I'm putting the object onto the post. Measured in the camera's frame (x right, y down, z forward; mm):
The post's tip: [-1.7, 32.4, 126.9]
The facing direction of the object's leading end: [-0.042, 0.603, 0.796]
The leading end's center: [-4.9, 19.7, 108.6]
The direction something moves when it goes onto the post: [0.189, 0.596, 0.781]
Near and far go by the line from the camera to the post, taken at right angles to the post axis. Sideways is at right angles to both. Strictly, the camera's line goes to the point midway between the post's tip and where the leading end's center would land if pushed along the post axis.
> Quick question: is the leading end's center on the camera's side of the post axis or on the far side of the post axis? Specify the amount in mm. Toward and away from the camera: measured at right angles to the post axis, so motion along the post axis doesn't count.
1.4 mm to the camera's side

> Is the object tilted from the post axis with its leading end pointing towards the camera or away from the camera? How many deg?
6° away

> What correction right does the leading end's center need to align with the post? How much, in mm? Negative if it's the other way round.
-0.5

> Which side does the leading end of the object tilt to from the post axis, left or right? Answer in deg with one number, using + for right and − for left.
-12
